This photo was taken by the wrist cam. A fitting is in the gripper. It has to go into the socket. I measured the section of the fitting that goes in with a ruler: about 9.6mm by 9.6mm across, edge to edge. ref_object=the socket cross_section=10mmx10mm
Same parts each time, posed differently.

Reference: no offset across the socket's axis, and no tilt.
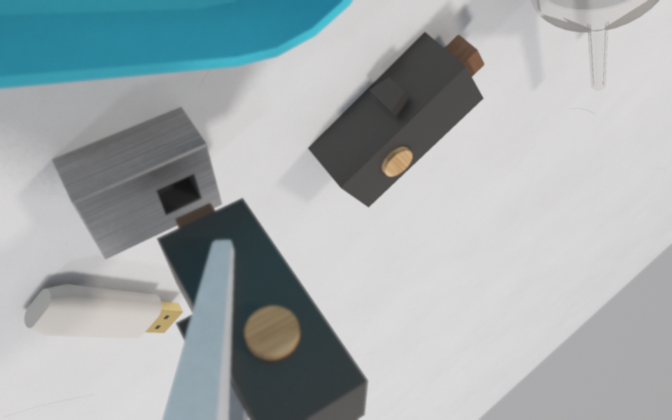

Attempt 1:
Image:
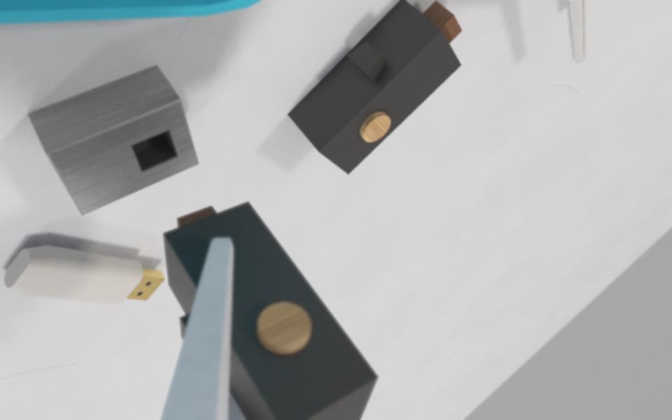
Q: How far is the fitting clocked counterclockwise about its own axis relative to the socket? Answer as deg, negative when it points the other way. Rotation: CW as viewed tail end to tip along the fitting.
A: -10
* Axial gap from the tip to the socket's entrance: 22.8 mm

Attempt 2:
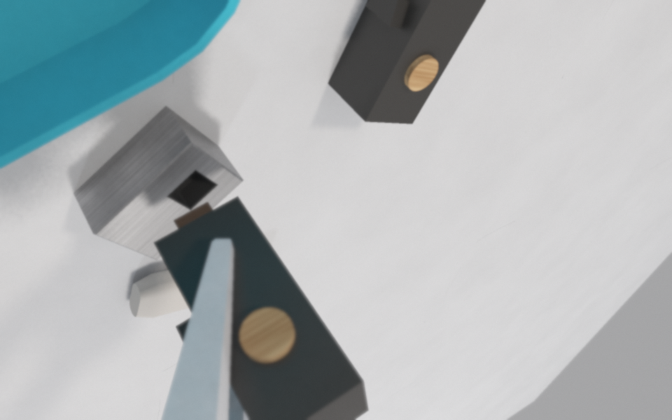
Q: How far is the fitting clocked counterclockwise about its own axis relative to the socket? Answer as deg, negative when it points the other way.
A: -21
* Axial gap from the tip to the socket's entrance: 11.6 mm

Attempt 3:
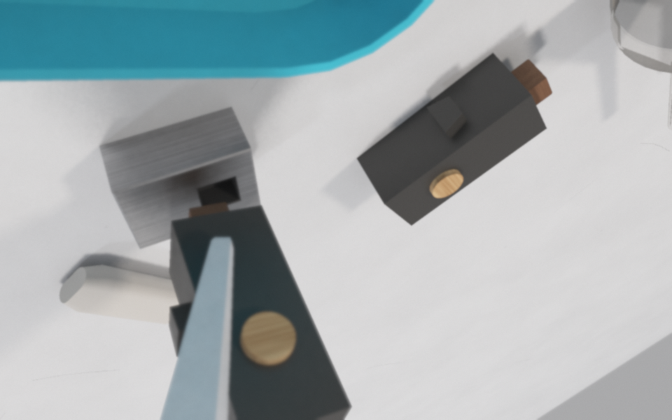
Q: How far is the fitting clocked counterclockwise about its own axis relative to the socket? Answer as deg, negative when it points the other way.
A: -14
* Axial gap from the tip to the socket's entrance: 5.0 mm

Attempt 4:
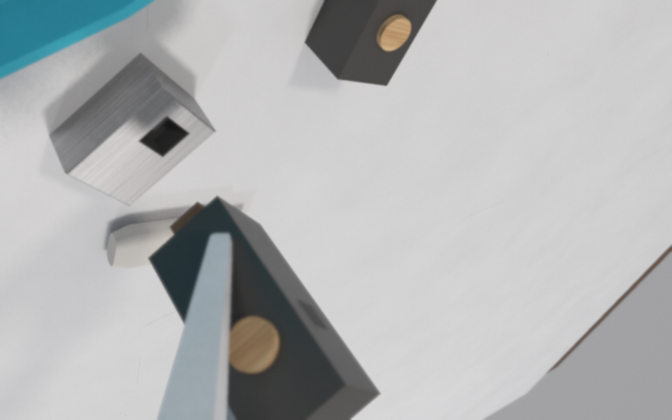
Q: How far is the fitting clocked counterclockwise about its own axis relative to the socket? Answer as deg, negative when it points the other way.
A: -1
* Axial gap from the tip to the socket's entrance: 29.0 mm

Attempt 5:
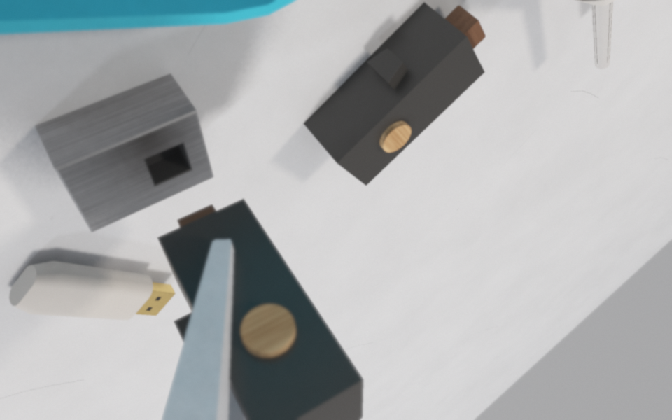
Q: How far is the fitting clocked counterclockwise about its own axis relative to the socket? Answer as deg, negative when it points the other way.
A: 0
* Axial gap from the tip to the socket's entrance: 12.8 mm

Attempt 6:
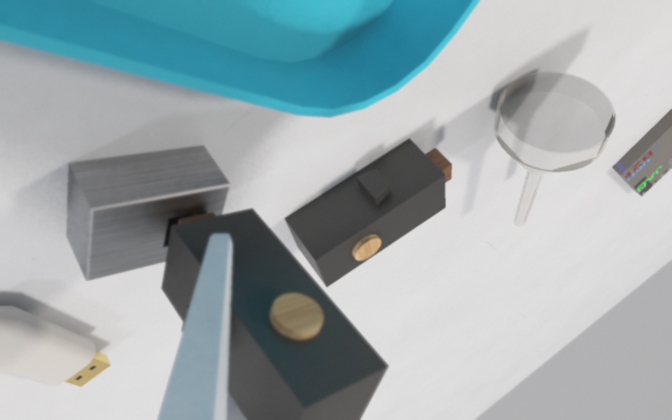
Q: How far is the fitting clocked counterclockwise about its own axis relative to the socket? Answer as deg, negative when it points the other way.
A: -2
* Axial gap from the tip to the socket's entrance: 1.5 mm

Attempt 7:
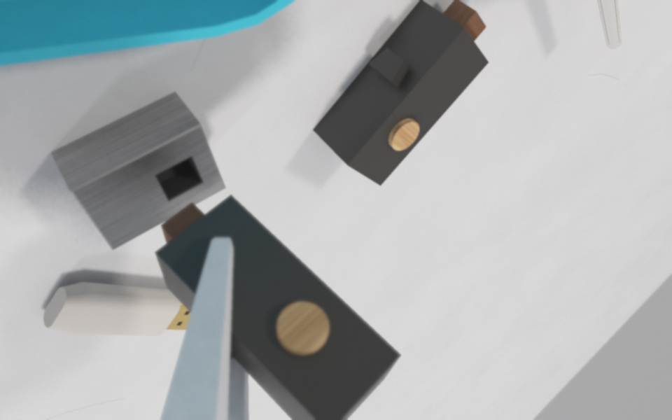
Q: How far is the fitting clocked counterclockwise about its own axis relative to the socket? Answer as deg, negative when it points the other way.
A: -4
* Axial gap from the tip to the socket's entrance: 13.4 mm
